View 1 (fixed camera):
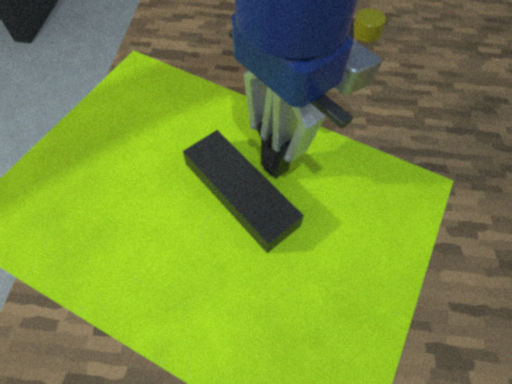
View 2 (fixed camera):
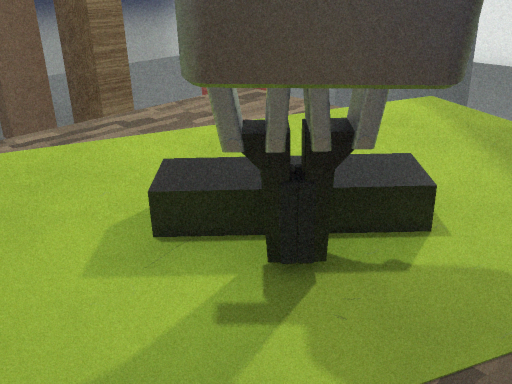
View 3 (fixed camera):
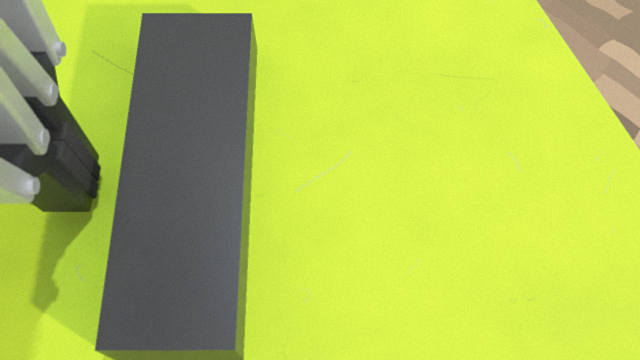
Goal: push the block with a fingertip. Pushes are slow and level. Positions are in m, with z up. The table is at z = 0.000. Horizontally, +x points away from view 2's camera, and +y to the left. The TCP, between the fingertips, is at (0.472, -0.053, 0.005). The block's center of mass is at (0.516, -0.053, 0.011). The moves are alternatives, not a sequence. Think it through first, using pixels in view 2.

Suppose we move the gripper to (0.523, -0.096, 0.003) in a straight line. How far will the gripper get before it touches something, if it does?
Path of the gripper's tip: (295, 250) to (375, 199)
Height above the table: 0.005 m to 0.003 m
After 0.018 m, a finger hits the block at (330, 223).
Answer: About 0.018 m

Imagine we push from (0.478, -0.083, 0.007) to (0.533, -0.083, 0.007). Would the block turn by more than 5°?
Center of mass: (289, 192)
Path: (366, 238) to (345, 185)
Looking along the push, its line passes 0.029 m right of the center of mass.
Pushing on the right turns it counterclockwise.
Answer: Yes

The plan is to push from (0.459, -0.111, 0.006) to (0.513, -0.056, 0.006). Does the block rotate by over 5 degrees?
Center of mass: (289, 192)
Path: (451, 262) to (295, 204)
The line of the push goes through the center of mass.
The fingertip meets that side 46° from head-on, so it slides along it, and the force ends up right of the center of mass.
That turns it counterclockwise.
Answer: Yes

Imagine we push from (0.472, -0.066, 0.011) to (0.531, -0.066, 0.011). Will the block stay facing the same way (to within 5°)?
Center of mass: (289, 192)
Path: (328, 236) to (313, 179)
Looking along the push, its line passes 0.013 m right of the center of mass.
Pushing on the right turns it counterclockwise.
Answer: No

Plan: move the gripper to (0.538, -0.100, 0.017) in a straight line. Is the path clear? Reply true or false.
Path of the gripper's tip: (295, 250) to (379, 161)
Height above the table: 0.005 m to 0.017 m
After 0.016 m, a finger hits the block at (326, 217).
Answer: false

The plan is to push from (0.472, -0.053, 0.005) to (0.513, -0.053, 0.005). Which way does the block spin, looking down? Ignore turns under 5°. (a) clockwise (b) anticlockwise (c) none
Center of mass: (289, 192)
Path: (295, 250) to (289, 207)
The line of the push goes through the center of mass.
That leaves almost no lever to turn it.
Answer: c
